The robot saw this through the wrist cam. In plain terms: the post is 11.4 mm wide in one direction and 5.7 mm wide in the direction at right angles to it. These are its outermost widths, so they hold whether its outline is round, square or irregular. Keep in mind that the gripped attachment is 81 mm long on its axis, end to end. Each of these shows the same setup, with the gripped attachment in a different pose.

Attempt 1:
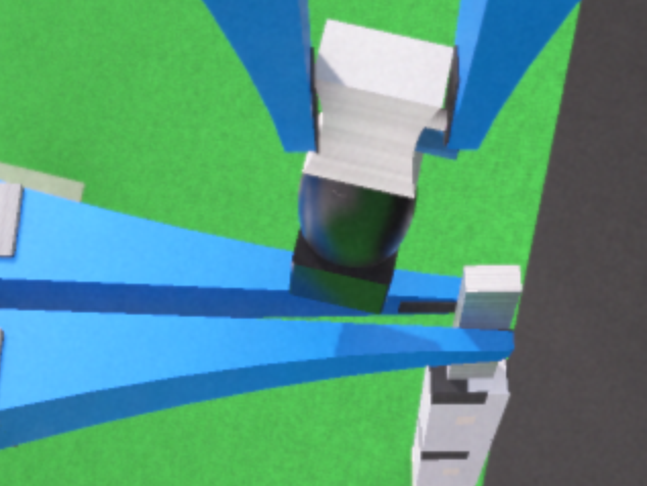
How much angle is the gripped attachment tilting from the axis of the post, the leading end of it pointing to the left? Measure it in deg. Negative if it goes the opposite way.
5
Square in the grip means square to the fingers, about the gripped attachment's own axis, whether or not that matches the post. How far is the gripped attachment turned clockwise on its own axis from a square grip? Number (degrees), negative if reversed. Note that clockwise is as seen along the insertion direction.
13
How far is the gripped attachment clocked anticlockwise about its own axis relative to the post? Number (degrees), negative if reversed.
-13
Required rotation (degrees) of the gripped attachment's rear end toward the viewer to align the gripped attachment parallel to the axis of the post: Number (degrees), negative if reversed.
-1
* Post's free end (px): [492, 278]

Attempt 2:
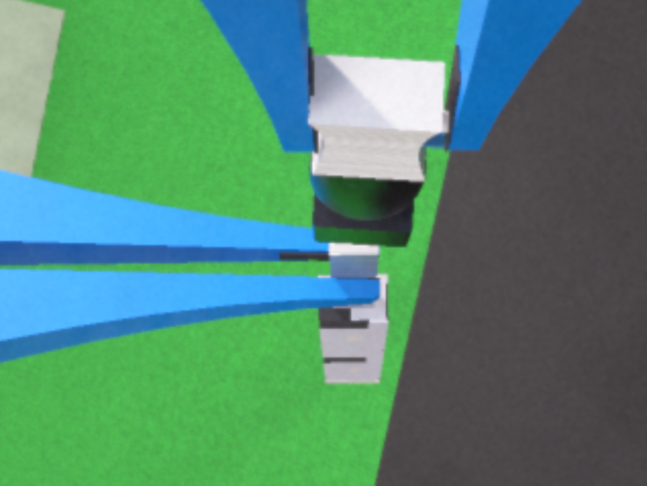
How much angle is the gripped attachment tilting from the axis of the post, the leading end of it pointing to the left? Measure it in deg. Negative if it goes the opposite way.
1
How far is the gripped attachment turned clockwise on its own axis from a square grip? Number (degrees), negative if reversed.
4
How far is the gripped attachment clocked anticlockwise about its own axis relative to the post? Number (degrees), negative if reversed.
-4
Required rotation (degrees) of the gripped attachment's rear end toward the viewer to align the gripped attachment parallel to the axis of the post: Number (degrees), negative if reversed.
-6
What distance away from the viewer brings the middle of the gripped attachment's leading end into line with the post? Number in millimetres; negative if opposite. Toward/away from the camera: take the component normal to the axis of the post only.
1.1
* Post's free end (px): [354, 242]

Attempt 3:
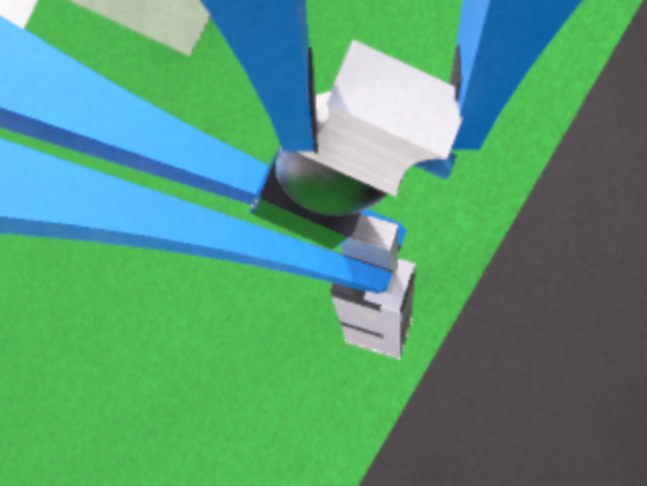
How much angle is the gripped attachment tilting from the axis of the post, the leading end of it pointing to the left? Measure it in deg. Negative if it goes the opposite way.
14
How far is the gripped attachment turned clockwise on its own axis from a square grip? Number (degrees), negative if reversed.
23
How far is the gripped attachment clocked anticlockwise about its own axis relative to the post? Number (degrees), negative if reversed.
-4
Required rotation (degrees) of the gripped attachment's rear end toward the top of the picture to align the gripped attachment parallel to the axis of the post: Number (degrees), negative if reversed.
4
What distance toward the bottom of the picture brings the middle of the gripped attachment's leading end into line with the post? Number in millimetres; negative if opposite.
4.5
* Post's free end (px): [368, 229]

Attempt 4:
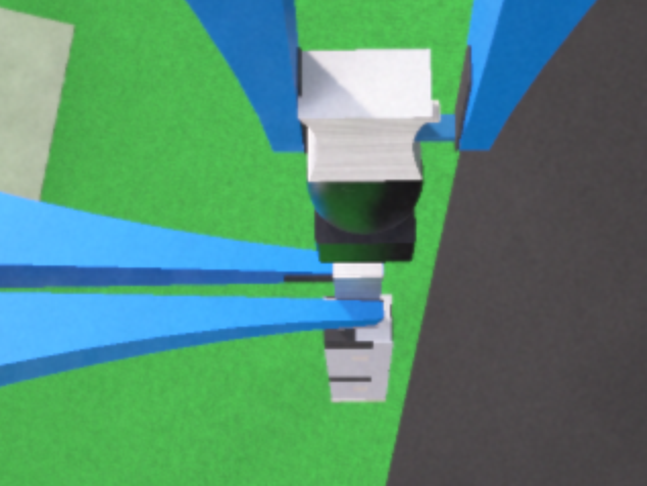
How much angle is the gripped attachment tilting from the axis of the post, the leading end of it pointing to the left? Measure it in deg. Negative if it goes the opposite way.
0
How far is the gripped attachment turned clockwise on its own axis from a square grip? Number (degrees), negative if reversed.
0
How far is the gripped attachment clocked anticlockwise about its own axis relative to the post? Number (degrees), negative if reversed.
0
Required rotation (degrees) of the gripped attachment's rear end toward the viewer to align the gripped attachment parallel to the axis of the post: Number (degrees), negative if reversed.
-2
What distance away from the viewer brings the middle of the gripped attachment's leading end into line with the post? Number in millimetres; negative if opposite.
1.0
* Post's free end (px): [357, 265]

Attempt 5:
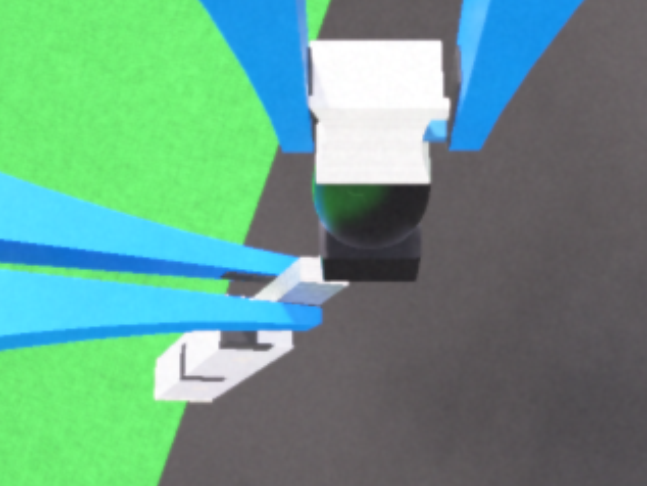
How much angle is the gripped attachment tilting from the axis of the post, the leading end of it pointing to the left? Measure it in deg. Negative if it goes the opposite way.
-20
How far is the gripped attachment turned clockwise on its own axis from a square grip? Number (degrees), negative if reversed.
1
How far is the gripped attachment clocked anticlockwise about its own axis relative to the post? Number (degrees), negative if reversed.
-1
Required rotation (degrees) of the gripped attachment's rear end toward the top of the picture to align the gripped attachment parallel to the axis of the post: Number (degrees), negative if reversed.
-2
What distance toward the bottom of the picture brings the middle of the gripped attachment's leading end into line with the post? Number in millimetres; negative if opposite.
-3.4
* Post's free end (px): [324, 270]

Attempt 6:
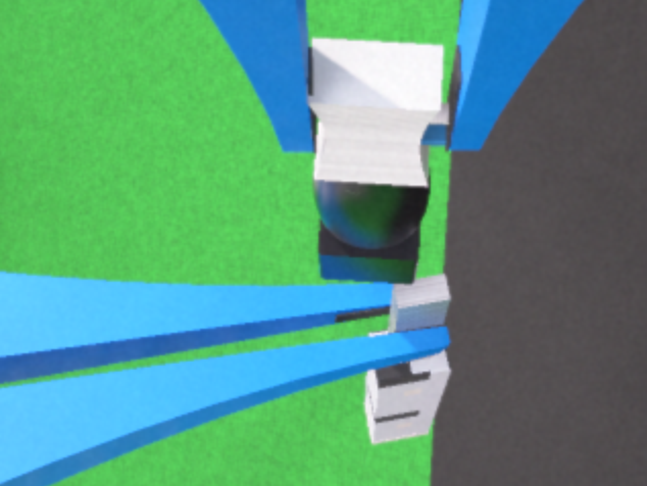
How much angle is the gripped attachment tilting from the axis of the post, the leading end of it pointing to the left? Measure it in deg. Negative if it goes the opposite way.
0
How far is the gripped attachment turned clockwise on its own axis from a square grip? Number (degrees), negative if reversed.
4
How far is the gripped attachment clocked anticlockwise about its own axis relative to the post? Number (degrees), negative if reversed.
-14
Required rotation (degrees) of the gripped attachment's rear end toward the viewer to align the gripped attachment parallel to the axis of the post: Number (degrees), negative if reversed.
0
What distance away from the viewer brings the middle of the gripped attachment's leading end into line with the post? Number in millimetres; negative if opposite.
-4.1
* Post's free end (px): [421, 291]

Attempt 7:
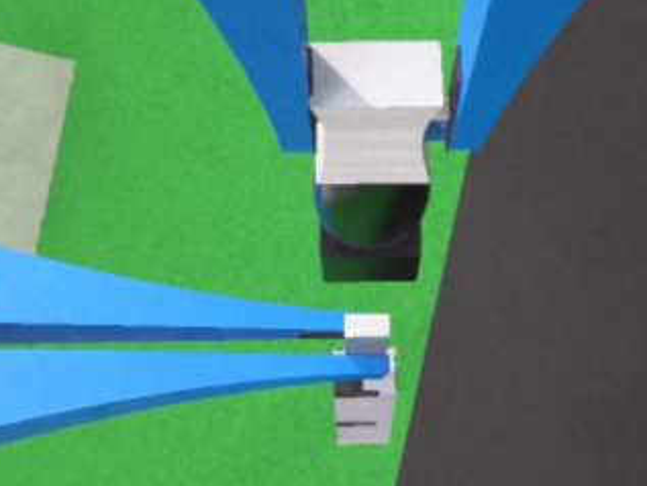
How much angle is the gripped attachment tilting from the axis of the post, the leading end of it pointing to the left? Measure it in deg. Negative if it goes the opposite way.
0
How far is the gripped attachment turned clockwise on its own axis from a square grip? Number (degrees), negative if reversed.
0
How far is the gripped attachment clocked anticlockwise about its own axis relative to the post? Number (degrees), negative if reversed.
0
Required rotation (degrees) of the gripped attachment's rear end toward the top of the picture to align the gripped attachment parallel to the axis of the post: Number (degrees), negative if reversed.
0
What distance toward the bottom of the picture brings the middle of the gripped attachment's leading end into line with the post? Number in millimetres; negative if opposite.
0.0
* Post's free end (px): [366, 325]
